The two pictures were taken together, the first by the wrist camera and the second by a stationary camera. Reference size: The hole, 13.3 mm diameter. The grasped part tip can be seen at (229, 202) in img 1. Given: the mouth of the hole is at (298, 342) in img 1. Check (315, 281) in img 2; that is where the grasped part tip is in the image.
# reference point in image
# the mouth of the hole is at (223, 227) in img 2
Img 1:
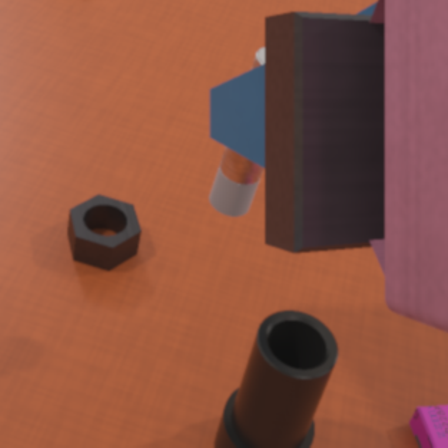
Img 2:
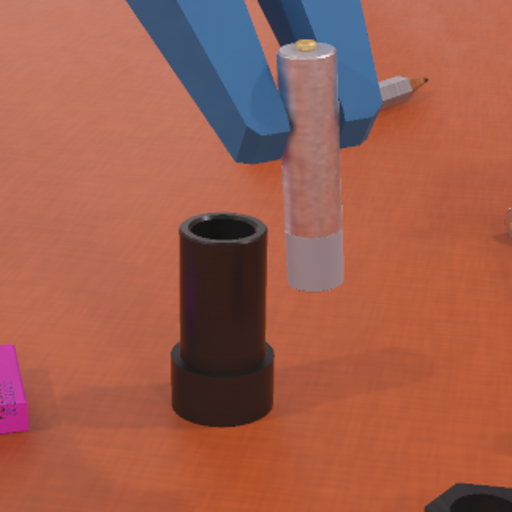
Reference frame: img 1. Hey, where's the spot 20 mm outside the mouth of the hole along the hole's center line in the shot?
(320, 279)
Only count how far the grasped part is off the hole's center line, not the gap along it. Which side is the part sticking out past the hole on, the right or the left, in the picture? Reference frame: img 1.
left
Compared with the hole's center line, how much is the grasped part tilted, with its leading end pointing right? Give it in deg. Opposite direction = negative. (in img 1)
-4
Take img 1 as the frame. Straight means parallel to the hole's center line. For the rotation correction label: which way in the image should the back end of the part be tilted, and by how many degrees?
Left, 4°
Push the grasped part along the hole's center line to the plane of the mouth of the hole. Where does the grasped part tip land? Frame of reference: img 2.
(315, 300)
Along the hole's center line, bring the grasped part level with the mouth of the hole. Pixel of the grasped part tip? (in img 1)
(226, 214)
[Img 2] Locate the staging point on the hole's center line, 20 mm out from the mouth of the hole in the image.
(223, 135)
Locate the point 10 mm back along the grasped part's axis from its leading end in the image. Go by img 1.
(239, 173)
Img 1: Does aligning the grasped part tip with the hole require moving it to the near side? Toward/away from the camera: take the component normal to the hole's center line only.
yes
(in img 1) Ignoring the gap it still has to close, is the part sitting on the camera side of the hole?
No
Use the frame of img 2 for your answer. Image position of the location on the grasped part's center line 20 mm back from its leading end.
(311, 180)
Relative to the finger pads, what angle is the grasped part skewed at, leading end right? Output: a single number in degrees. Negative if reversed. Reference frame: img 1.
0
